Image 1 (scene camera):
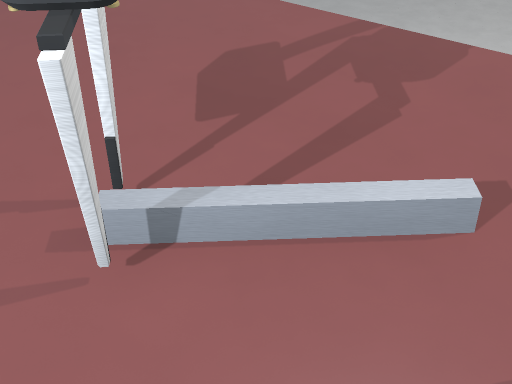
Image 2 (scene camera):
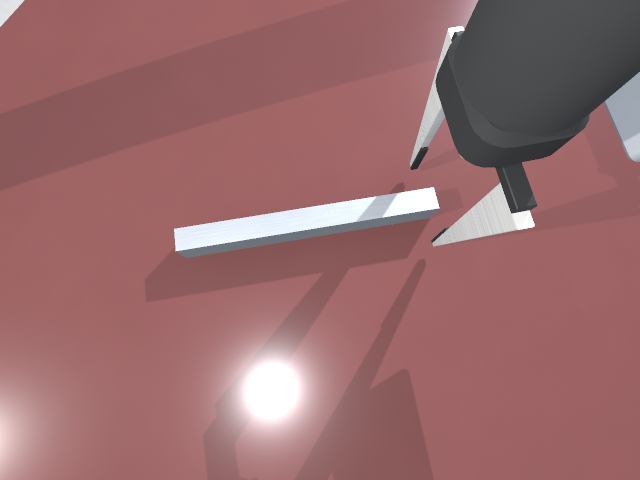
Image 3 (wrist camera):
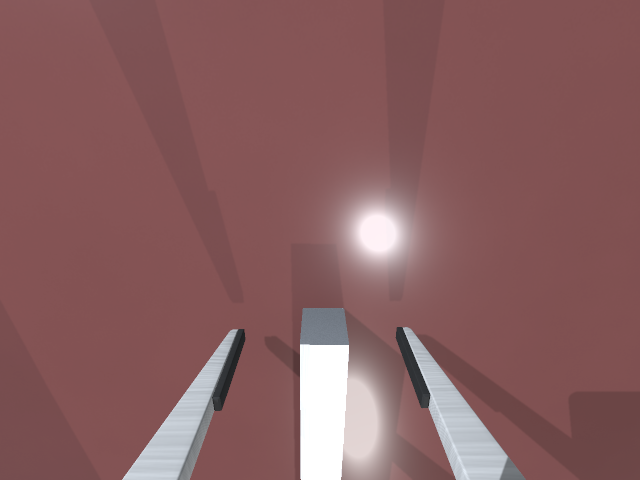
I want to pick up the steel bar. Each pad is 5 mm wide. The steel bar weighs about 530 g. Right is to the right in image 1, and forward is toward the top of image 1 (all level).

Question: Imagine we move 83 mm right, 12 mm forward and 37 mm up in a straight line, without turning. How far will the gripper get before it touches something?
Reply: All the way
